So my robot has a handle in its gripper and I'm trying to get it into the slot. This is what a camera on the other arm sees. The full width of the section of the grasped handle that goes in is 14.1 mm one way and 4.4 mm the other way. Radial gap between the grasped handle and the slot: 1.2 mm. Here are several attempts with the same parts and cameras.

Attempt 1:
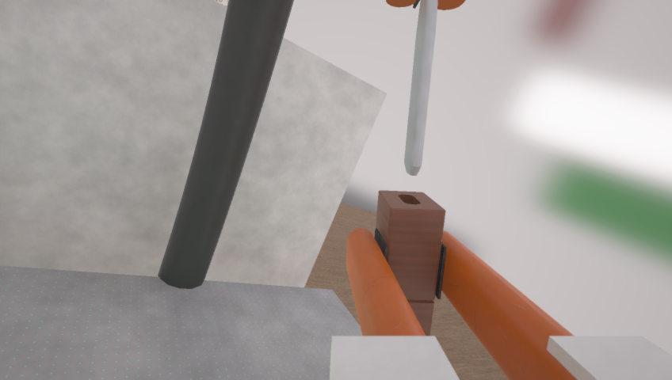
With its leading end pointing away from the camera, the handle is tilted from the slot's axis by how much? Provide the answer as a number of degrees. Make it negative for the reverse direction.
0
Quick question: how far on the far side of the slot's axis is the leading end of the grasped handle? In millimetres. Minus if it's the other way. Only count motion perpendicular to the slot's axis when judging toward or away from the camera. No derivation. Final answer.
0.0
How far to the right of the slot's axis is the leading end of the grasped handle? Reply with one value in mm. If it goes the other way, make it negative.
0.0
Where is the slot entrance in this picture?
[408, 199]
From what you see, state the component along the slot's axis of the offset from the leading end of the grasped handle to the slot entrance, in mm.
10.4

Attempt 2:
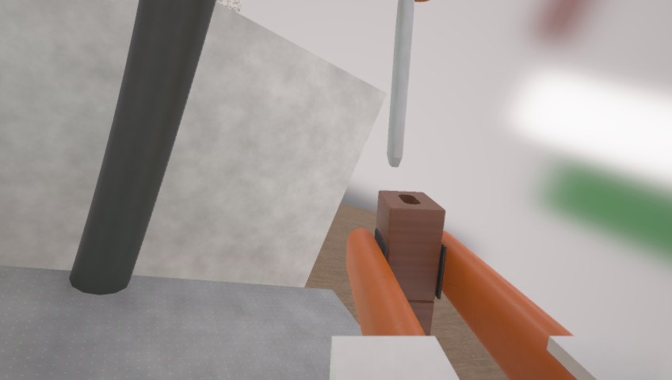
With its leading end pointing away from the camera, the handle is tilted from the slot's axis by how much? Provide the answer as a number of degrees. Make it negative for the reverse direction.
0
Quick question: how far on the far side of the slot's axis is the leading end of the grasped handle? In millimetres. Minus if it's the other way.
-1.8
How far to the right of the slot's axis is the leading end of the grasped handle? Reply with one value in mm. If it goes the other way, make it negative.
-7.2
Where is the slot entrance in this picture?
[408, 199]
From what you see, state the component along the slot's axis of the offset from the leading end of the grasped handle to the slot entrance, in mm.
13.4

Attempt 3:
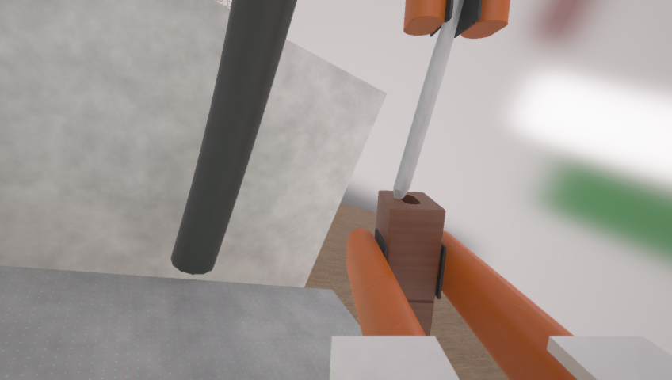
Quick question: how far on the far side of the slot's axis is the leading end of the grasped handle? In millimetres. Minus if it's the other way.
-1.4
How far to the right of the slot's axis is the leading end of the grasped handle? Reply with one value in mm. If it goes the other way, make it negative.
-4.0
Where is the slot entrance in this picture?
[408, 199]
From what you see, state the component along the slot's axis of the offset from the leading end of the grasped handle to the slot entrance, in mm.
0.6

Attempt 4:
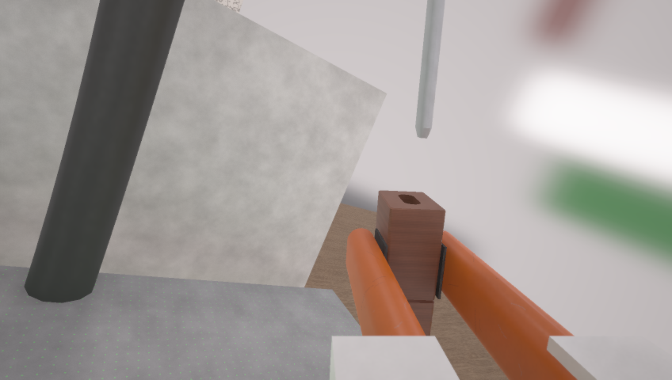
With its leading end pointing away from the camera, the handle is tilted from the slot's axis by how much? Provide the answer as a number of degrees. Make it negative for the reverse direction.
0
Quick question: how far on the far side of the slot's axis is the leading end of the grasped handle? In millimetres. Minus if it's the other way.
4.7
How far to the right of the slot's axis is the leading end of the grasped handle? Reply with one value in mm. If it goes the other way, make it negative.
2.7
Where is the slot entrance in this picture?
[408, 199]
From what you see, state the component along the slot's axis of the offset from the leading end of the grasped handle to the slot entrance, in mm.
24.6

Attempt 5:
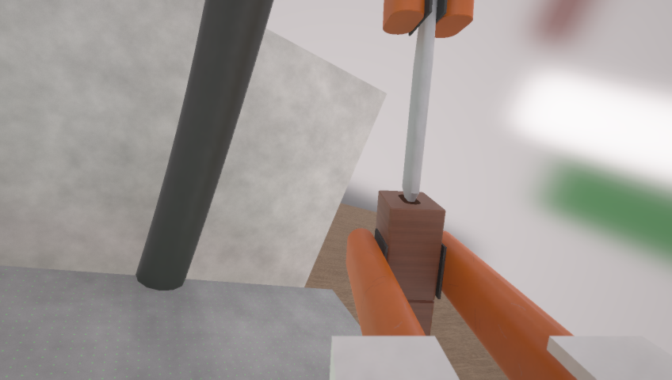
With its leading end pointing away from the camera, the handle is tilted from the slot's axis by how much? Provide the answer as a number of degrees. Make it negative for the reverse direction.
0
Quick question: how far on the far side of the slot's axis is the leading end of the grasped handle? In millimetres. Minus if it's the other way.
-0.7
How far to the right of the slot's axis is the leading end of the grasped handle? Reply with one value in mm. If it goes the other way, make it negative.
0.2
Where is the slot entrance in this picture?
[408, 199]
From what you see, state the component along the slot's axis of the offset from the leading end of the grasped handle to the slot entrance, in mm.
0.2

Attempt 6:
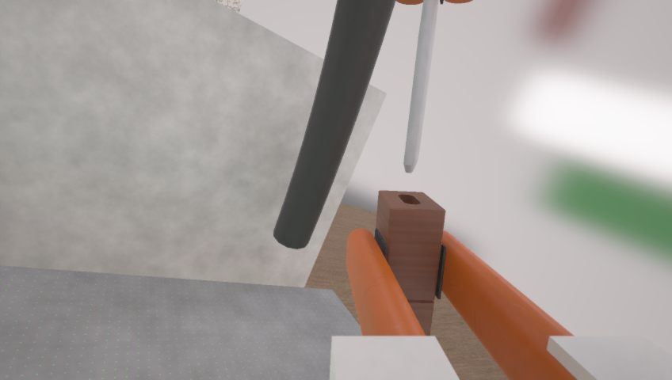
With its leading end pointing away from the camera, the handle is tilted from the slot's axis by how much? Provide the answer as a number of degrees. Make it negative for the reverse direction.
7
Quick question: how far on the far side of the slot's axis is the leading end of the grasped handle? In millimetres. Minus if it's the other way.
5.8
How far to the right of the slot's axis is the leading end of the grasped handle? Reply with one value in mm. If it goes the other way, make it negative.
-0.7
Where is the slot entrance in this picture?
[408, 199]
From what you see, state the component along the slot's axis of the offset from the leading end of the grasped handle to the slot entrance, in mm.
10.8

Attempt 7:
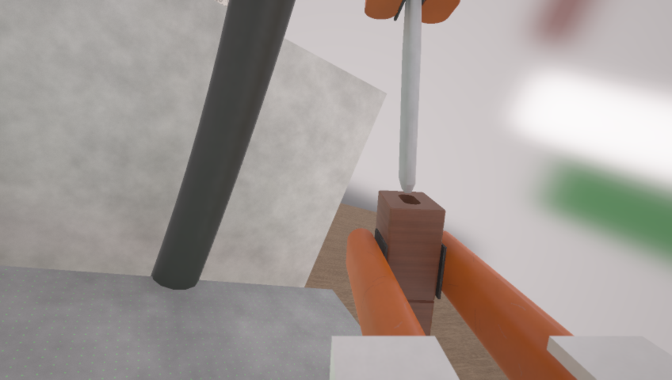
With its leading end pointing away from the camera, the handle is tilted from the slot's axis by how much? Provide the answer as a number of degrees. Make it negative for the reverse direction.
4
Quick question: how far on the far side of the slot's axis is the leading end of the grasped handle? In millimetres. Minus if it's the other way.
-3.2
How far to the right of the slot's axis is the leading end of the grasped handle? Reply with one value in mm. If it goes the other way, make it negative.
-1.3
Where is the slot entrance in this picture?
[408, 199]
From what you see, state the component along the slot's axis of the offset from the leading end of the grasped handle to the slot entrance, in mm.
4.2

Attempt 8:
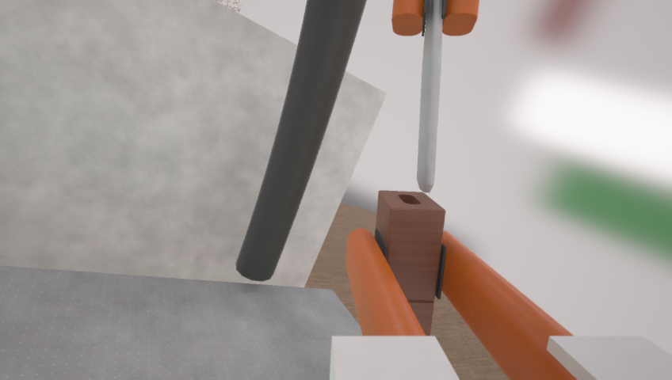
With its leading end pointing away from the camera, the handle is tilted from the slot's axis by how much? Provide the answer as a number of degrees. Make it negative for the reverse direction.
1
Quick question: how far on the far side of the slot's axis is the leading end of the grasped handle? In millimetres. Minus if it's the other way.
9.1
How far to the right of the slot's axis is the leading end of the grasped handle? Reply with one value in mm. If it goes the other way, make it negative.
5.9
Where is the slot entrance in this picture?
[408, 199]
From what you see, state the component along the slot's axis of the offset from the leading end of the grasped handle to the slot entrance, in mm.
2.3
